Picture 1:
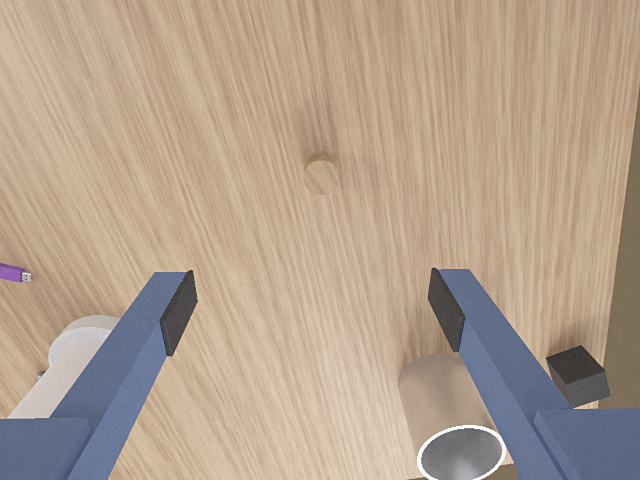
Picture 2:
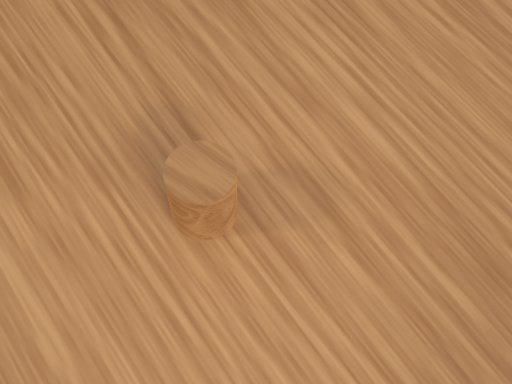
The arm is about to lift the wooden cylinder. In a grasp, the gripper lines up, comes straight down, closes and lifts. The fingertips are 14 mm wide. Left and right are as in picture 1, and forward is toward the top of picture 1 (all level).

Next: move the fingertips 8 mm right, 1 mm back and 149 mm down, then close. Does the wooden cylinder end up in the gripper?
Yes

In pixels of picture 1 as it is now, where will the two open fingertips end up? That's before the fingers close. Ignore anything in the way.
(262, 176) and (383, 176)

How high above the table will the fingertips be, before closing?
17 mm

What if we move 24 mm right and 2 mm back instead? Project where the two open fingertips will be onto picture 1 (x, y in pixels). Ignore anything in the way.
(262, 290) and (492, 287)

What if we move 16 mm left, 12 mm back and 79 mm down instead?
(208, 230) and (361, 229)

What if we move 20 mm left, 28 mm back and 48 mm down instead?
(188, 283) and (359, 281)

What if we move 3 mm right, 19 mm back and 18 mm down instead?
(220, 301) and (420, 299)

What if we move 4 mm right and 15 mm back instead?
(211, 319) and (434, 316)

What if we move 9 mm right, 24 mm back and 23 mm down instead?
(237, 303) and (428, 300)

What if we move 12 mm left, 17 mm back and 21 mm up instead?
(150, 362) and (405, 358)

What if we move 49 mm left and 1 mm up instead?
(62, 288) and (299, 285)
